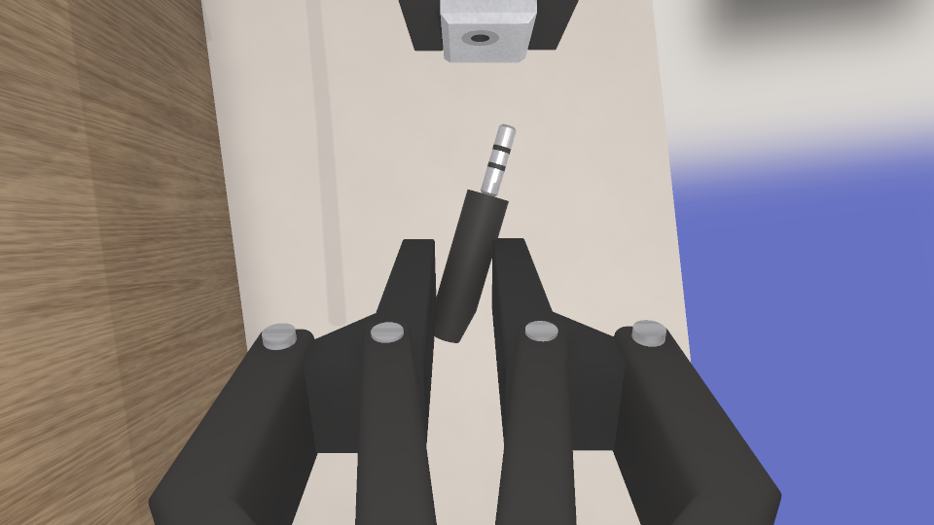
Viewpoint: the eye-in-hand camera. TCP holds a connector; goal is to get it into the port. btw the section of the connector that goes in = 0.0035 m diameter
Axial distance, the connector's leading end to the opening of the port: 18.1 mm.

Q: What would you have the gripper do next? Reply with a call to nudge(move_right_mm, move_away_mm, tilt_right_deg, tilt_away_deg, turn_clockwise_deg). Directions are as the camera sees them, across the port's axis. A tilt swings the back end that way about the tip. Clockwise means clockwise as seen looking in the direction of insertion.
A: nudge(-5.4, 1.1, 17, -8, 0)

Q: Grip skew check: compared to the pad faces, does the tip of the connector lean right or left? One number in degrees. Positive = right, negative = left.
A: +17

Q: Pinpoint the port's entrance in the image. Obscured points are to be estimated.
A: [480, 38]

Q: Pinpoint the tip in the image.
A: [508, 126]

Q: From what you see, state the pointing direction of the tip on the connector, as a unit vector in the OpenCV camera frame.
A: [0.28, -0.96, -0.10]

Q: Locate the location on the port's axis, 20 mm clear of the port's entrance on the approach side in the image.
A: [481, 137]

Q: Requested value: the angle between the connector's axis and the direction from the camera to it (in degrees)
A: 83

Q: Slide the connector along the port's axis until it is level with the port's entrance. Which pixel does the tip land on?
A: [507, 35]

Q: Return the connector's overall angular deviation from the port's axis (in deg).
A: 19
